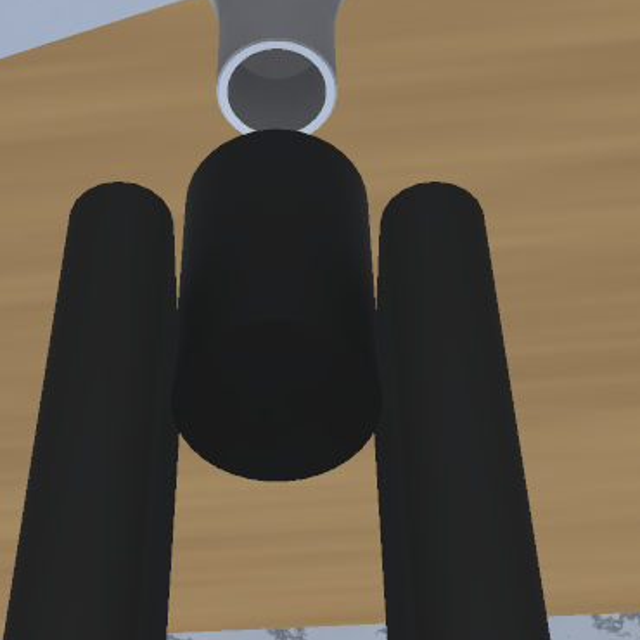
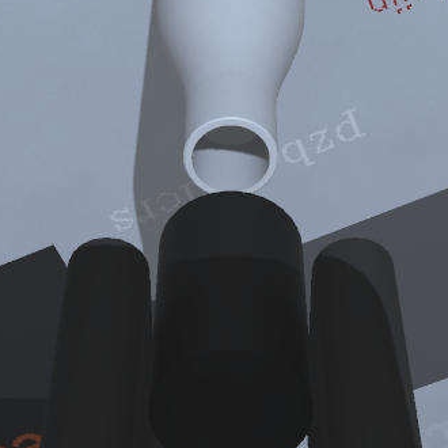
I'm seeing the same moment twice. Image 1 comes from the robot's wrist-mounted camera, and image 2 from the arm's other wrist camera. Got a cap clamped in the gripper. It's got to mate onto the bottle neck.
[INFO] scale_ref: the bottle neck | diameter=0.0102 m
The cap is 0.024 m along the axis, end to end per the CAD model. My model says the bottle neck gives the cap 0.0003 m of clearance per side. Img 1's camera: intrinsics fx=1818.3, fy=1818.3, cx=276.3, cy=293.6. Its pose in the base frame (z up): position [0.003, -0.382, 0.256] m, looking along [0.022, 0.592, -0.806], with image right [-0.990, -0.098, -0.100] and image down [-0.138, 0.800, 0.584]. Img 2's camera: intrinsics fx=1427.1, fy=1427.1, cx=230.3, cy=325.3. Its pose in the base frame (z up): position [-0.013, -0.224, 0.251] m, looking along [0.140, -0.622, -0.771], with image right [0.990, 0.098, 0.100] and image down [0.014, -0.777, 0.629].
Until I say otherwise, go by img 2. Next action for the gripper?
It's lined up and straight, so slide it straight on.
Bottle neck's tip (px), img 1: x=276, y=92
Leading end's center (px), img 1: x=276, y=205
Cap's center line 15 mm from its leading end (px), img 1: x=276, y=323
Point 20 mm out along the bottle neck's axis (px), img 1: x=276, y=226
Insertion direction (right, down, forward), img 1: [0.00, -0.59, 0.80]
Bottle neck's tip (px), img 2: x=230, y=159
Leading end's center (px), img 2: x=230, y=249
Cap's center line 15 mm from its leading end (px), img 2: x=230, y=346
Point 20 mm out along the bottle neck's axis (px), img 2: x=230, y=270
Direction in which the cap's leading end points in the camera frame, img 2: [0.00, -0.62, 0.78]
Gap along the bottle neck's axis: 16.8 mm
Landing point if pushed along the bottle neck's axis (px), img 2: x=230, y=157
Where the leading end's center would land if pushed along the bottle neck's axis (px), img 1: x=276, y=94
